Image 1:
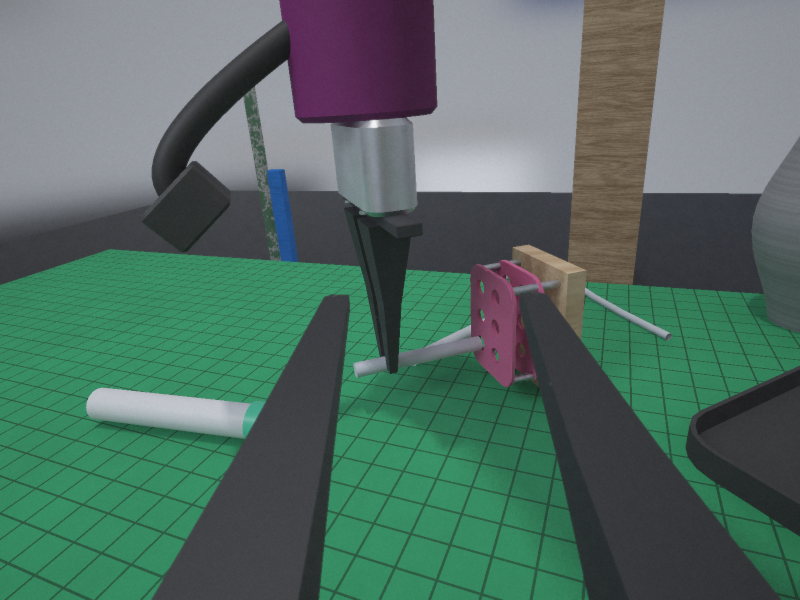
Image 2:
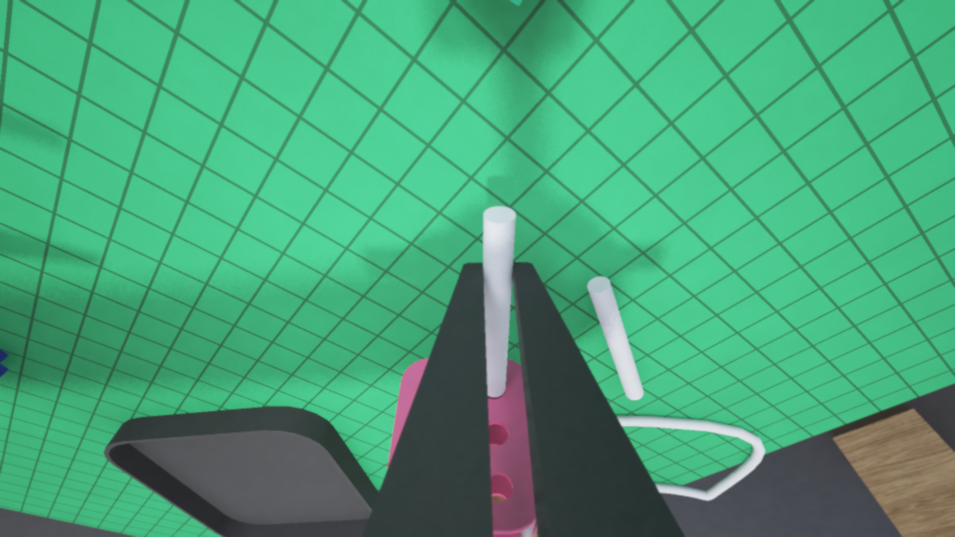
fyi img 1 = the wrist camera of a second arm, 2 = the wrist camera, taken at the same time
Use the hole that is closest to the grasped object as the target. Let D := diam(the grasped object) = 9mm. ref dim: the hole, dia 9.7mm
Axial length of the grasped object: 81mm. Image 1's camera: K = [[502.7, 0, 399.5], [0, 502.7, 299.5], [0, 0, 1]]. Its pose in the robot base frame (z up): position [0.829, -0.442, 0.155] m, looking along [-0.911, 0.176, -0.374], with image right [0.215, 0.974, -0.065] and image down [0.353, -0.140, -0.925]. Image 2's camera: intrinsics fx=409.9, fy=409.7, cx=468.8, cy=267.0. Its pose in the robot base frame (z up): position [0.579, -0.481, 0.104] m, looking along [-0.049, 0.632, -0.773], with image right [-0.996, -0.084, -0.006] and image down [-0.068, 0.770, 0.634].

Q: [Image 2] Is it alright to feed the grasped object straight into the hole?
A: Yes. It's lined up and straight, so push it straight in.

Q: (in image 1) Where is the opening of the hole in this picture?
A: (480, 342)

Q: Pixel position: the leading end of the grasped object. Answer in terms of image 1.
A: (479, 342)

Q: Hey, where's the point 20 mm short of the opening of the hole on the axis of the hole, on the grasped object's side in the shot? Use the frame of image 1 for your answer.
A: (452, 349)

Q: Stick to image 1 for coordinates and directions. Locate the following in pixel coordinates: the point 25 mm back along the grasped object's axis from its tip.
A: (443, 351)

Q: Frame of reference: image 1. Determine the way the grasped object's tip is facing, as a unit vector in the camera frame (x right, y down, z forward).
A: [0.95, -0.18, 0.27]

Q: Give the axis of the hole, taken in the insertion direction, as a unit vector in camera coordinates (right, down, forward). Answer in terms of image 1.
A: [0.95, -0.17, 0.27]

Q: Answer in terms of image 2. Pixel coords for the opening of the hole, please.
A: (493, 388)

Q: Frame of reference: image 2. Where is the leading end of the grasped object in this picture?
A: (494, 387)

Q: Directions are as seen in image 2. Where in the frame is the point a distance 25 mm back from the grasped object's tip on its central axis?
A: (495, 347)

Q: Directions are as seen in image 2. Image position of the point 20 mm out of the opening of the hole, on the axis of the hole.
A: (494, 357)

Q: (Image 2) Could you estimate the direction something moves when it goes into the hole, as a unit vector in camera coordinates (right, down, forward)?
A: [0.02, 0.77, 0.63]

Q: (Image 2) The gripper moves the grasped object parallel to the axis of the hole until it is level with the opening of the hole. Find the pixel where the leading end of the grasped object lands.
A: (494, 389)

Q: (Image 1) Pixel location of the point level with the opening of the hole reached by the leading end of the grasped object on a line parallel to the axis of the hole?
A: (480, 342)
